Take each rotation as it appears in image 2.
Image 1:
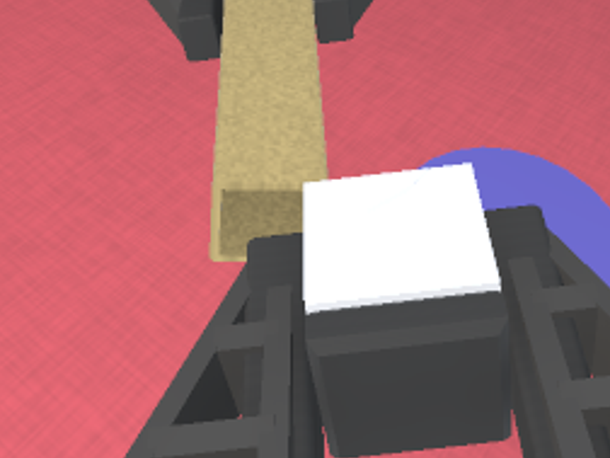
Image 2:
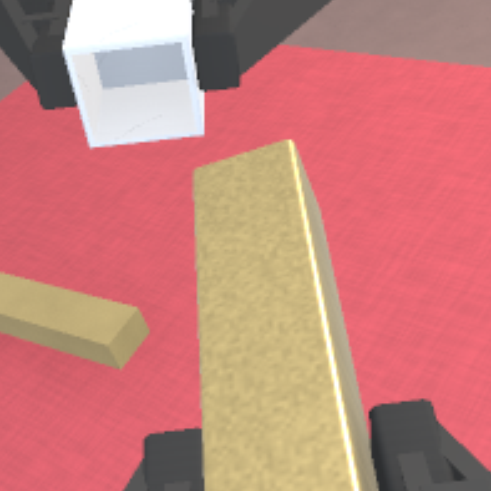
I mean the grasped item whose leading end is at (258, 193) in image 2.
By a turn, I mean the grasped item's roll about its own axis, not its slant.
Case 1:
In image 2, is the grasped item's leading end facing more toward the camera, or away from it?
Away
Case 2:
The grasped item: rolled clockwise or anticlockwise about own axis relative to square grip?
Anticlockwise
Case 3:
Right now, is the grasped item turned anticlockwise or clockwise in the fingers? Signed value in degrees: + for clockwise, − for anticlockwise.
-13
